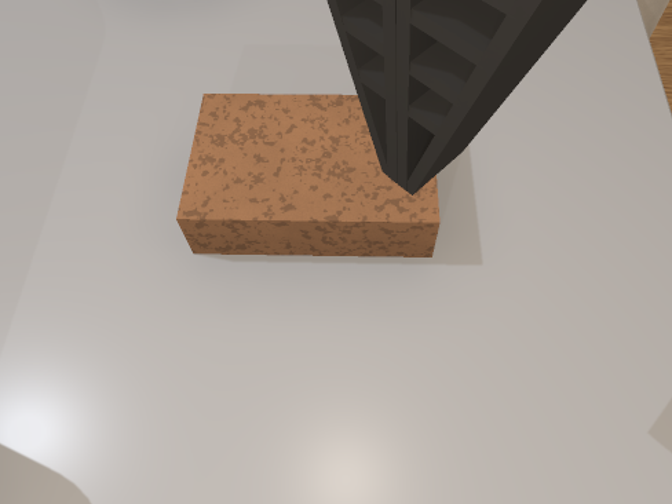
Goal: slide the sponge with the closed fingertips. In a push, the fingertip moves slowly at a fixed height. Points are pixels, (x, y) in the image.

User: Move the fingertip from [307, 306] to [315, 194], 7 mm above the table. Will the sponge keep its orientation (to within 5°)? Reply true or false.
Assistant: true
